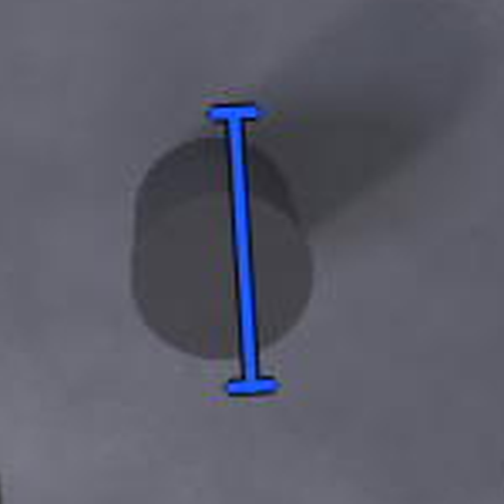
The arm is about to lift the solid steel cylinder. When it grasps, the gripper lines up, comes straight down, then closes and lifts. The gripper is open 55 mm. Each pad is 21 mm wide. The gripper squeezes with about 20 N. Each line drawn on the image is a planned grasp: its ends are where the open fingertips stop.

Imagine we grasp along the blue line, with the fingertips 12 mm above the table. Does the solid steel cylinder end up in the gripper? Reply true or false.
true
